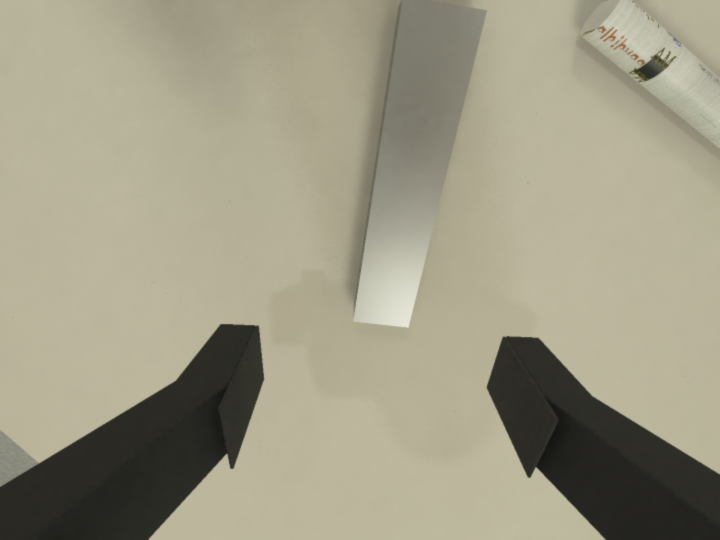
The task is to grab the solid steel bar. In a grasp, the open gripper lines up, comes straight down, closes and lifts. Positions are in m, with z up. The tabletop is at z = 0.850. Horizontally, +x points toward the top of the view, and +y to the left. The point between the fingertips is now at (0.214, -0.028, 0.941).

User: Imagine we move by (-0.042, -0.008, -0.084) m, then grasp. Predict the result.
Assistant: It swings in the fingers, since they grip too far from its center of mass.
